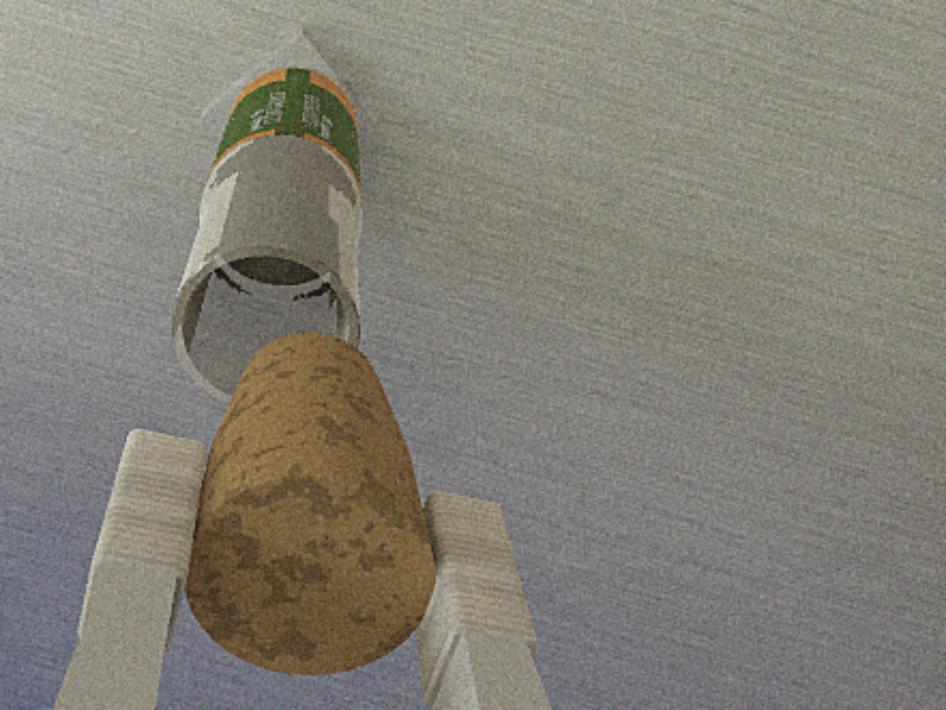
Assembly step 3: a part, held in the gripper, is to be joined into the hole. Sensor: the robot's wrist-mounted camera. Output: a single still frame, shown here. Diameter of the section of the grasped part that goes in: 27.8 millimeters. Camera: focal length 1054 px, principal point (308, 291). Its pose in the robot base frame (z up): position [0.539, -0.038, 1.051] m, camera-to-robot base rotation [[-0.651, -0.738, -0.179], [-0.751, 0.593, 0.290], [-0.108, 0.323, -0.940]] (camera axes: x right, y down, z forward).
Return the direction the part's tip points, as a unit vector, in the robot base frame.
[0.15, 0.01, -0.99]
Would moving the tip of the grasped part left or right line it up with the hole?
Left
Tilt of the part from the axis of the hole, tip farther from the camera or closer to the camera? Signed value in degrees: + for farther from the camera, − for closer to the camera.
0
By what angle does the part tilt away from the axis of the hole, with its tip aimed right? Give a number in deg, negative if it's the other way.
-1
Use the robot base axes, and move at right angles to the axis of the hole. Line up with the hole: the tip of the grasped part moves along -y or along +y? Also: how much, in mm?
7 mm +y
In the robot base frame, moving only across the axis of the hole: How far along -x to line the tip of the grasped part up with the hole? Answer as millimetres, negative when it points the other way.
-5
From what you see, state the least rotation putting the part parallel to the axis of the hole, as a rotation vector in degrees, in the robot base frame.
[-1, 1, 0]
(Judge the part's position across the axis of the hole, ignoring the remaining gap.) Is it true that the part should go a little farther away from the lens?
Yes
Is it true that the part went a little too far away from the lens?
No
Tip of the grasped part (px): (309, 395)
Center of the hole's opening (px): (265, 332)
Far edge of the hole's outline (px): (259, 403)
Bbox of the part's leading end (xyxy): [238, 332, 379, 454]
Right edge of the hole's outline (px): (347, 339)
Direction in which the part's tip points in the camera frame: [0.00, -0.43, 0.90]
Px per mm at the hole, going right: 5.8
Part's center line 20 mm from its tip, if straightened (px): (305, 470)
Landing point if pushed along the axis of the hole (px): (312, 327)
